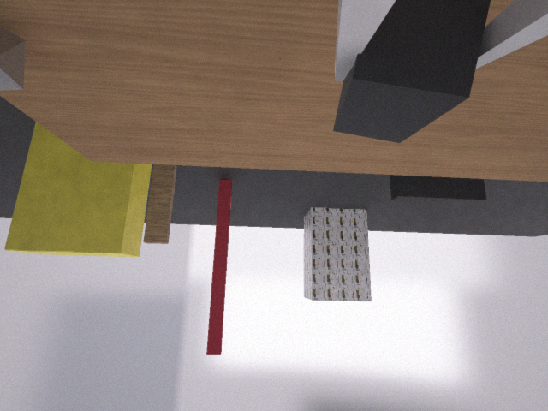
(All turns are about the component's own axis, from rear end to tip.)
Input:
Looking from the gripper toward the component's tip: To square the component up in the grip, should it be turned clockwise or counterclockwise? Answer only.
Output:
counterclockwise

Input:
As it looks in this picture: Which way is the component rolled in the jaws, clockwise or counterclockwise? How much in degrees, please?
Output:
12° clockwise
